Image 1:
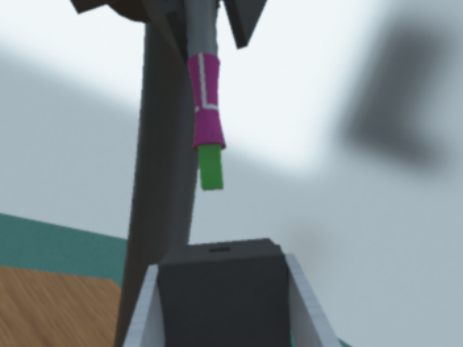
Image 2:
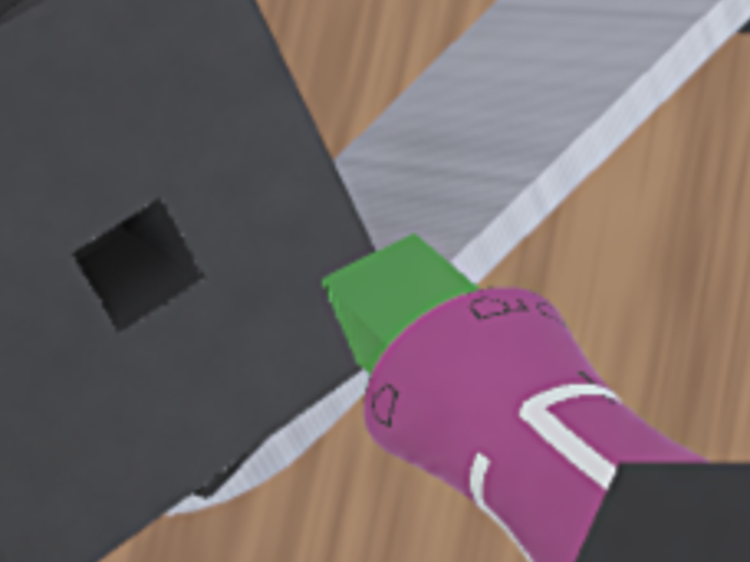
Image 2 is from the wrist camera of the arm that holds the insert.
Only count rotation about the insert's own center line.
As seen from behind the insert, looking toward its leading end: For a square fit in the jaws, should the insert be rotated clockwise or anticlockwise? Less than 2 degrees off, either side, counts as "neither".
Clockwise
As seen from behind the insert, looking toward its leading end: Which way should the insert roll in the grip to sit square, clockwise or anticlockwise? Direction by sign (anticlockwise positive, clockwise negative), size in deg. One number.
-9
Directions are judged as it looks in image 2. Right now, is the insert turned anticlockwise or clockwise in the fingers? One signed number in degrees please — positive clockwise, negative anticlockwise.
-9
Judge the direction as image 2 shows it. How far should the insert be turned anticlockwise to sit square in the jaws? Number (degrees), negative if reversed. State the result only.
-9
